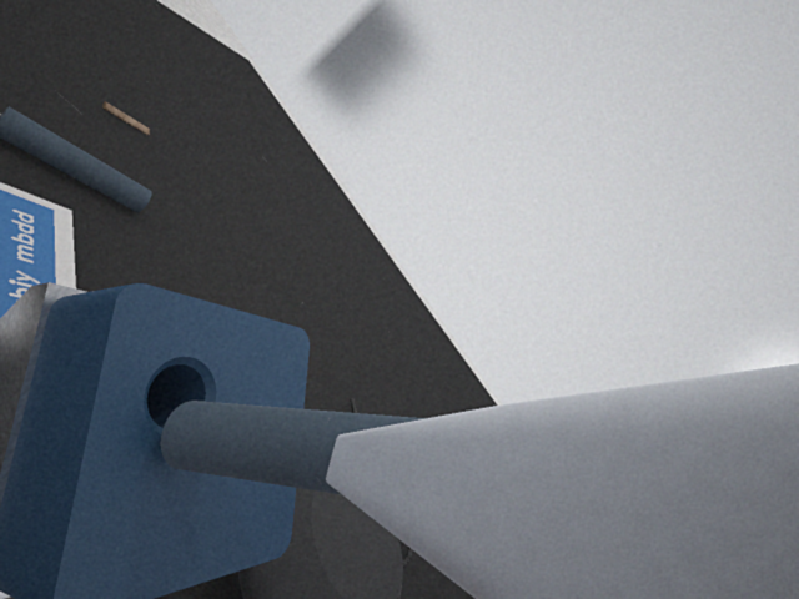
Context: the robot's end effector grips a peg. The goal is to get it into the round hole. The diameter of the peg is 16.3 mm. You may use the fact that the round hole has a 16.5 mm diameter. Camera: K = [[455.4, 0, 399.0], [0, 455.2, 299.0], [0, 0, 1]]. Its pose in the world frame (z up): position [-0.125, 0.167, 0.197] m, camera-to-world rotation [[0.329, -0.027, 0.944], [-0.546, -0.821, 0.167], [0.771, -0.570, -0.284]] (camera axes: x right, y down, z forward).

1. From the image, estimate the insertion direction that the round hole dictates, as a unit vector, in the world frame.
[0.17, 0.48, -0.86]
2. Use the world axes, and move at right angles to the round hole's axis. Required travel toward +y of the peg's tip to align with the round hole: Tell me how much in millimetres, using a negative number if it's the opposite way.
7.4
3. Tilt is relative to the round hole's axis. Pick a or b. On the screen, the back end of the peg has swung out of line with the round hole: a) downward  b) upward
a
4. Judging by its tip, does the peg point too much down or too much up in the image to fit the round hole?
up
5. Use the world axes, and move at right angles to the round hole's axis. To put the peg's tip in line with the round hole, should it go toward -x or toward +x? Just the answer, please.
+x
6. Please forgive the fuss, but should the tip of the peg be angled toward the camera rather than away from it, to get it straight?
No
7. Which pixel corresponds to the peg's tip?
x=189, y=434
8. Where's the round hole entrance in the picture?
x=182, y=396
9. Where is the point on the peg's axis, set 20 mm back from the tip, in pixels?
x=254, y=442
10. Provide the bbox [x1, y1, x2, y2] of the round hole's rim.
[151, 364, 210, 430]
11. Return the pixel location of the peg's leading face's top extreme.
x=195, y=400
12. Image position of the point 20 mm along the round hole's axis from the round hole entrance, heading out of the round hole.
x=237, y=398
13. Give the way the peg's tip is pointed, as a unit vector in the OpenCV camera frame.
[-0.92, 0.03, 0.38]
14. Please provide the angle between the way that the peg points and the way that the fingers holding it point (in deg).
10
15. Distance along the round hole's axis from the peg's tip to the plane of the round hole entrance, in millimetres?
4.2 mm
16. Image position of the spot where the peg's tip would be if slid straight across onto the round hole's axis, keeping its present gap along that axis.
x=193, y=397
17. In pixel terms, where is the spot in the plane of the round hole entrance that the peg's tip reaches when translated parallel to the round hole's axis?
x=178, y=433
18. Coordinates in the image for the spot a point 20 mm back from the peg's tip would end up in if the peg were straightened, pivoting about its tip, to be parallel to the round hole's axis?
x=247, y=439
